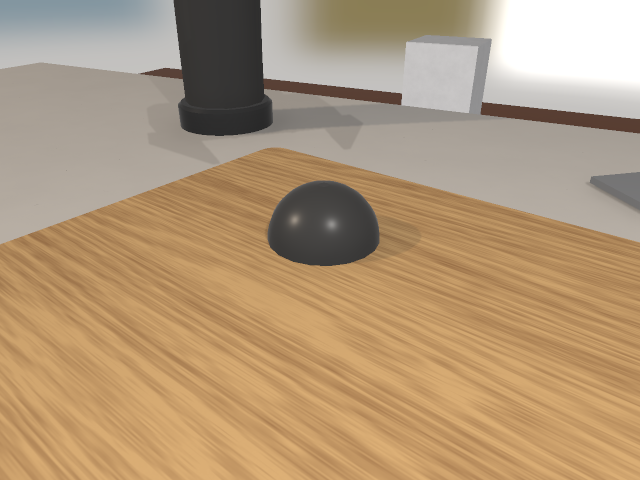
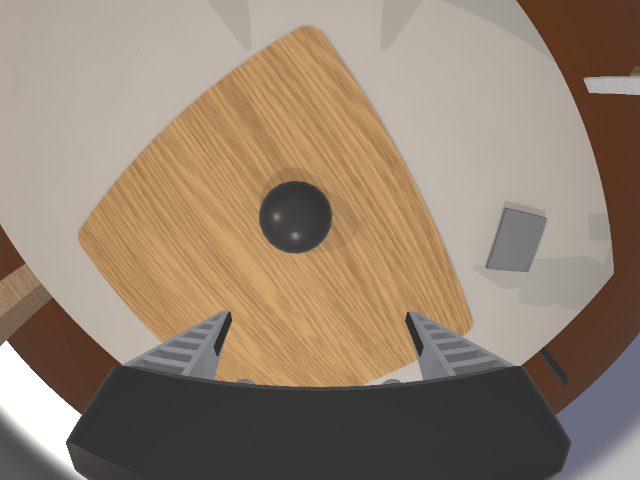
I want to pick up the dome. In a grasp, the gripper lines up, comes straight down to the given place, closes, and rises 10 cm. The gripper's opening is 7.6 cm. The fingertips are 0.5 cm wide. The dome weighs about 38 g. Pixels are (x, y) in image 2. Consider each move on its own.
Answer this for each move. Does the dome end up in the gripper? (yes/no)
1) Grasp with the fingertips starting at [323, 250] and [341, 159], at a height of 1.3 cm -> no
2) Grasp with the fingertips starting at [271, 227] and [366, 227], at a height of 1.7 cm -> no
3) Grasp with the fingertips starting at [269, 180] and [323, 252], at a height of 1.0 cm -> yes
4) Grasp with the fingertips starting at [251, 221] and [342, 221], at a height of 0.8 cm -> yes
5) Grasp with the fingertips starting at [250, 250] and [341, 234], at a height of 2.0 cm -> no
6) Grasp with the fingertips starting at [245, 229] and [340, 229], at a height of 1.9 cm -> no
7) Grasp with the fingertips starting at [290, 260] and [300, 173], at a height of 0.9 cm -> yes
